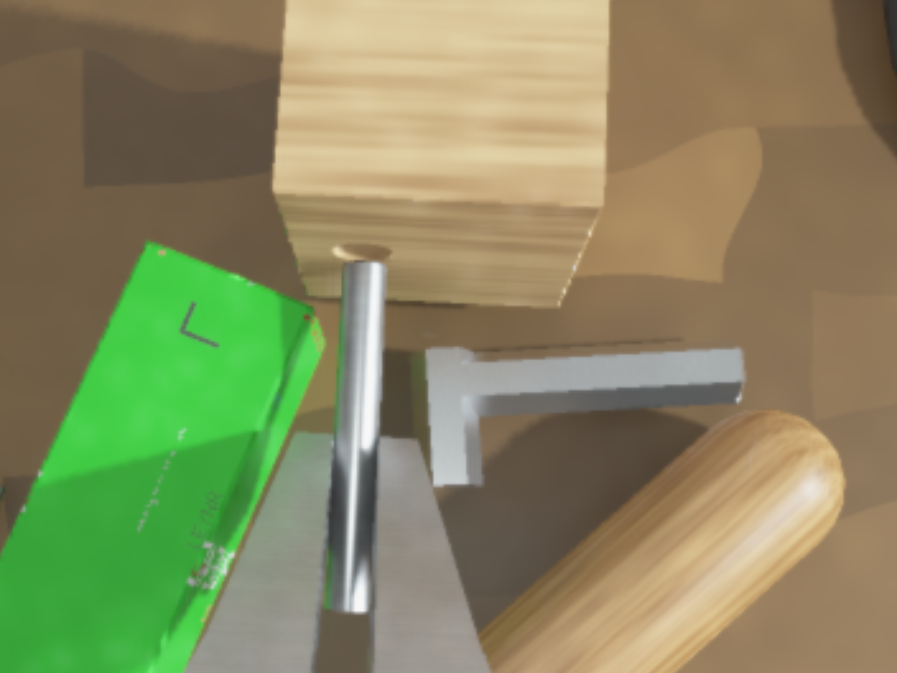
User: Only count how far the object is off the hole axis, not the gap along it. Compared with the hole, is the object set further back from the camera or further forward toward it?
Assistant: Further back
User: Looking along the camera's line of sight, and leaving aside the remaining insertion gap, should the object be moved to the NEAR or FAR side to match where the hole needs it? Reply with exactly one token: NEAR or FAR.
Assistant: NEAR
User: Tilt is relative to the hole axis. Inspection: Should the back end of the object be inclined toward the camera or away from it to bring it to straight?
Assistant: The back end should be inclined 5° toward the camera.
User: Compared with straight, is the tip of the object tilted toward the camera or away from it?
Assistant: The tip is tilted 5° toward the camera.
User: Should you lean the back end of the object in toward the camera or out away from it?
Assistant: toward
